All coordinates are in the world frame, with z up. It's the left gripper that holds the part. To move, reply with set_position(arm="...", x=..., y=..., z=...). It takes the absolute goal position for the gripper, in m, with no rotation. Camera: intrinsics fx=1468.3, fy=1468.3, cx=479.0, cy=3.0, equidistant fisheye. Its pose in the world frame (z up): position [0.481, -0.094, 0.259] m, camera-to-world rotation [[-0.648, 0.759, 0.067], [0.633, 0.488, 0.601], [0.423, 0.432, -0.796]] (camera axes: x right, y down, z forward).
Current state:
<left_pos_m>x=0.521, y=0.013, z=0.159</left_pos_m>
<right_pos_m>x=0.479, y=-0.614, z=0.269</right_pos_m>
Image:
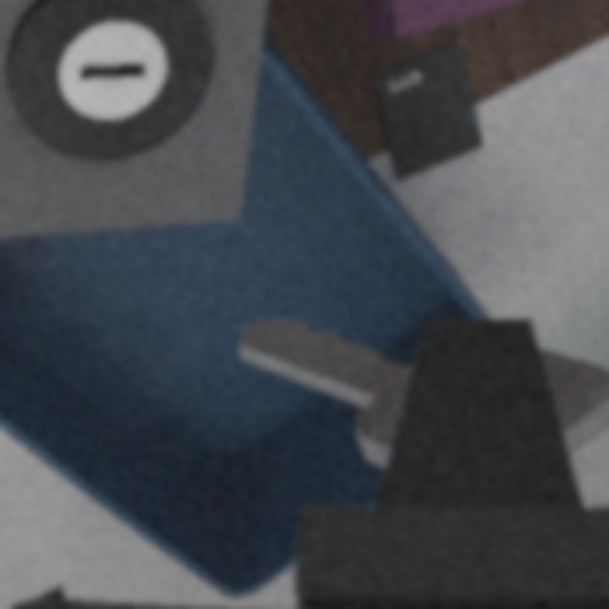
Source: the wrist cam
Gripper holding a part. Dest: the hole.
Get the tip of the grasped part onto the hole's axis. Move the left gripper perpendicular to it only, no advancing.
set_position(arm="left", x=0.513, y=-0.004, z=0.159)
